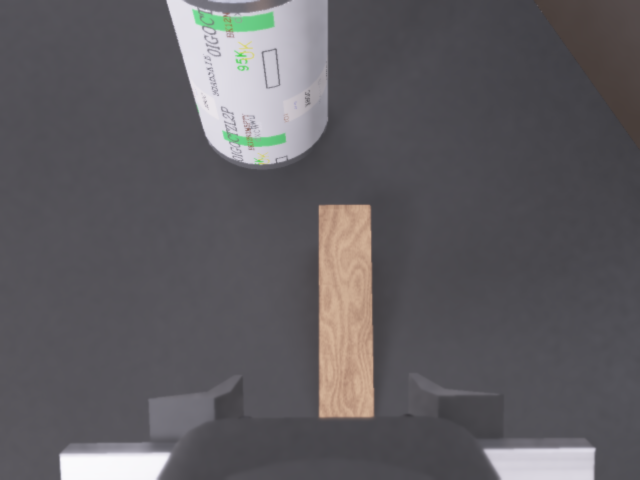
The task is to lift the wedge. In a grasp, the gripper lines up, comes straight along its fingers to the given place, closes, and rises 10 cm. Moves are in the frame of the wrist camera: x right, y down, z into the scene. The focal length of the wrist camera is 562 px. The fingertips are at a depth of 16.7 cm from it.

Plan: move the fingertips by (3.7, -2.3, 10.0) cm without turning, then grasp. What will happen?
A finger hits the wedge on the way in.

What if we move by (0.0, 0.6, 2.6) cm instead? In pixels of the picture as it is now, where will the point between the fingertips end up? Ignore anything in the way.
(325, 396)
